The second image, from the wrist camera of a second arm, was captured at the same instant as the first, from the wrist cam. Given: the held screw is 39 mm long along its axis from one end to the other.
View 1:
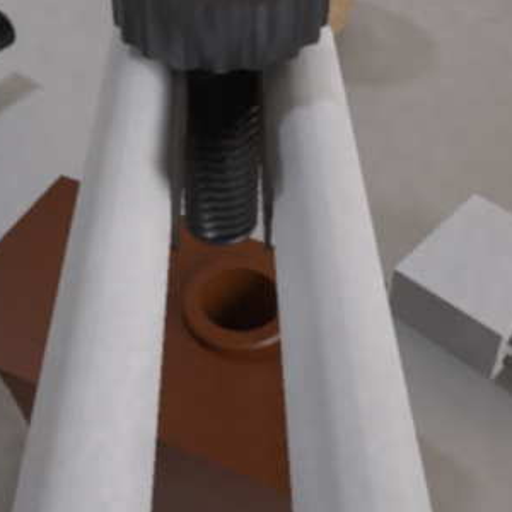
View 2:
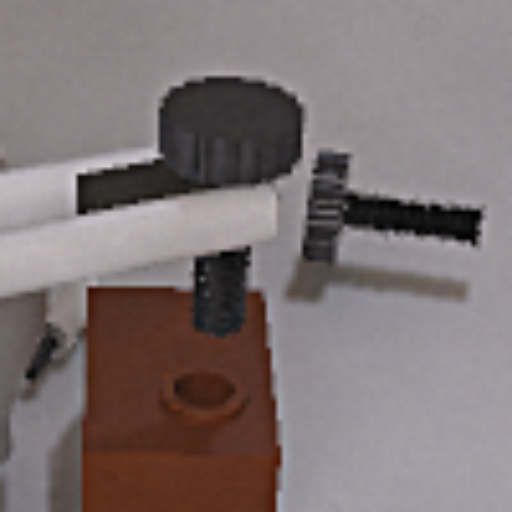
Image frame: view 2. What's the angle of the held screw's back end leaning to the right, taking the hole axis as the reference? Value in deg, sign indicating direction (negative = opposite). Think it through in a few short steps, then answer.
Tip at x=217, y=323
30 mm back along its center line: x=228, y=163
If it were straight, that would be at x=228, y=163
The difference has a component of 0.0 px to the left
At about 5.97 px/mm, that's 0.0 / 5.97 = 0.0 mm
Its back end leans asin(0.0 / 30) = 0° that way
Answer: 0
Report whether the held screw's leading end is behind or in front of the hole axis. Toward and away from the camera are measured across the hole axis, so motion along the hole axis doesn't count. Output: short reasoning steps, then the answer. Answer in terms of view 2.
View 2: tip at x=217, y=323, hole at x=203, y=388
View 1: tip at x=220, y=221, hole at x=240, y=298
Let g be the gap along the axis, d the offset away from view 2's camera, and s the offset to the right in view 2
s ≈ 1.7 mm
In view 2 it looks 11.6 mm out along the axis: 0.84 g + 0.55 d = 11.6
In view 1 it looks -2.8 mm across the axis (right is positive): -0.89 d + 0.46 s = -2.8
Solving: g = 11.2 mm, d = 4.0 mm
Answer: behind
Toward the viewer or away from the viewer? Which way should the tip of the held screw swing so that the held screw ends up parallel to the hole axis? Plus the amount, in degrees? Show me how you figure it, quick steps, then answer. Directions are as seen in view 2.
Tip at x=217, y=323
30 mm back along its center line: x=228, y=163
If it were straight, that would be at x=228, y=163
The difference has a component of 0.0 px away from the viewer
At about 2.85 px/mm, that's 0.0 / 2.85 = 0.0 mm
Its back end leans asin(0.0 / 30) = 0° that way
Answer: 0°
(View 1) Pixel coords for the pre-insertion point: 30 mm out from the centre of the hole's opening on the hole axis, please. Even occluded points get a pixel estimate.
x=243, y=126
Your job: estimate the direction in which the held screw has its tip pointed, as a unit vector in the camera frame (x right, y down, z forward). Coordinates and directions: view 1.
[0.00, 0.82, 0.57]
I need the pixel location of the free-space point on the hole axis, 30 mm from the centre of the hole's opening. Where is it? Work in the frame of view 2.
x=213, y=237
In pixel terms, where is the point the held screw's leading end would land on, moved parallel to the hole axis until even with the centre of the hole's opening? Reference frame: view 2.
x=213, y=377
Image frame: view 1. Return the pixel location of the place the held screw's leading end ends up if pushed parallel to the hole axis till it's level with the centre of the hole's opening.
x=221, y=279
